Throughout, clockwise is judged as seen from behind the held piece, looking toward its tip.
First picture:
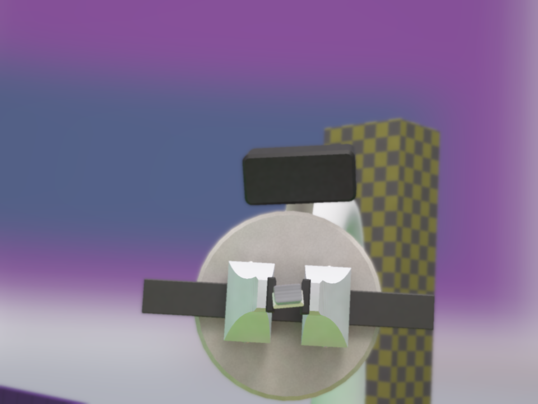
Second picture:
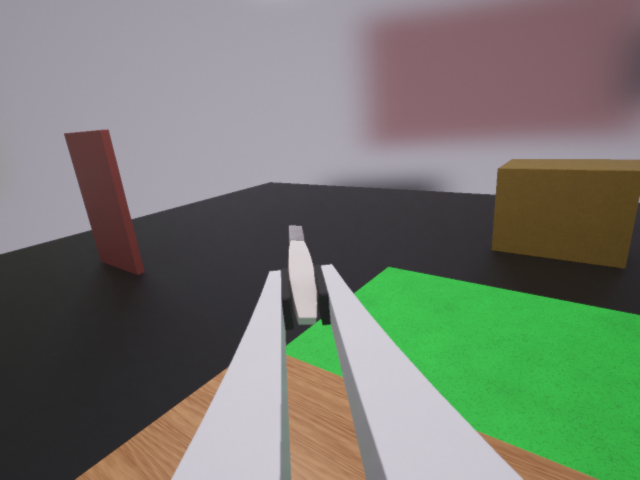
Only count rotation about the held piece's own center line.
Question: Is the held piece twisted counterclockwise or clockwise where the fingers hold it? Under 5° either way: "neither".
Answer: Clockwise
